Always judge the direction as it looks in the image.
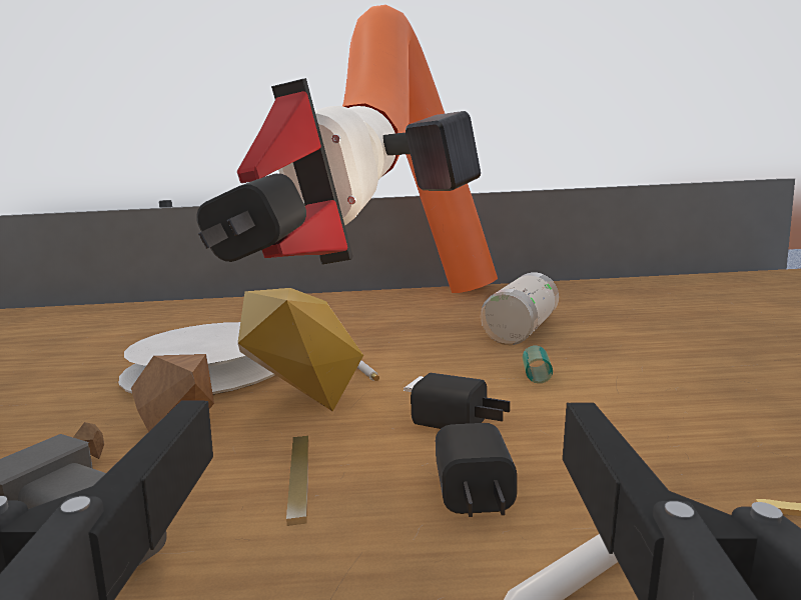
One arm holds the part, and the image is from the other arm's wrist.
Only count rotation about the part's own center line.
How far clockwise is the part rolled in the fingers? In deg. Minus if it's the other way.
-12
